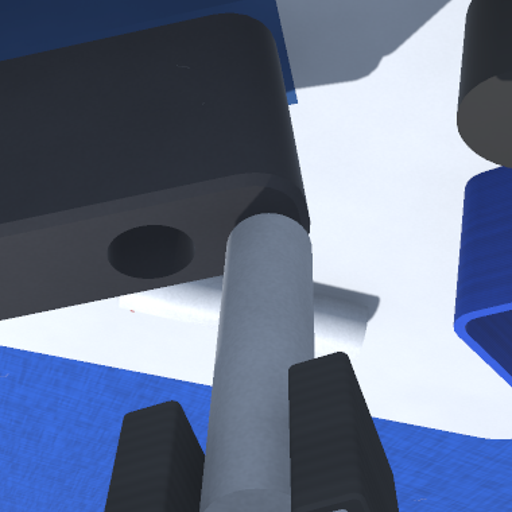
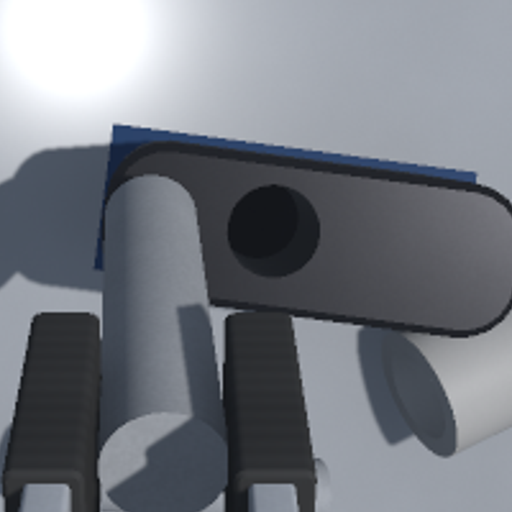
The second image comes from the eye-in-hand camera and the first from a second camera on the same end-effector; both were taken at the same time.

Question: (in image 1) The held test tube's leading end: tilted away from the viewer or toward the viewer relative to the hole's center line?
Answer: away
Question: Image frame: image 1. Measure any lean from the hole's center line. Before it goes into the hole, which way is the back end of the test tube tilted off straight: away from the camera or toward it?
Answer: The back end is tilted 20° toward the camera.
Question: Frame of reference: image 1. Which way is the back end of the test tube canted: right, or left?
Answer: It's canted left.
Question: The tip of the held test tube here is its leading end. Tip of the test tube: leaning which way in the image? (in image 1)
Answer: Right
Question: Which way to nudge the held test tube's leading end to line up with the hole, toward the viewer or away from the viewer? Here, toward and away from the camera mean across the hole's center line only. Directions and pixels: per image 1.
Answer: away
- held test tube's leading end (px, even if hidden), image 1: [269, 247]
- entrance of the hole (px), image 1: [151, 252]
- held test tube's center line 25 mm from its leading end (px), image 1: [266, 326]
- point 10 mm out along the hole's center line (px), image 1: [154, 295]
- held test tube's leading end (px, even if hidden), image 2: [150, 214]
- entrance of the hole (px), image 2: [273, 231]
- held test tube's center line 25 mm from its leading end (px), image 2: [154, 283]
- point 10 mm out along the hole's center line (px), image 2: [279, 236]
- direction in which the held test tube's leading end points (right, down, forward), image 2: [-0.04, -0.39, 0.92]
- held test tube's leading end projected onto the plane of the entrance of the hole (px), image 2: [150, 212]
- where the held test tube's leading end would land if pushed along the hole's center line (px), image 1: [266, 230]
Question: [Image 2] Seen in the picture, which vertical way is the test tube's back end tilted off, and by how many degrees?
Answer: Down, 22°
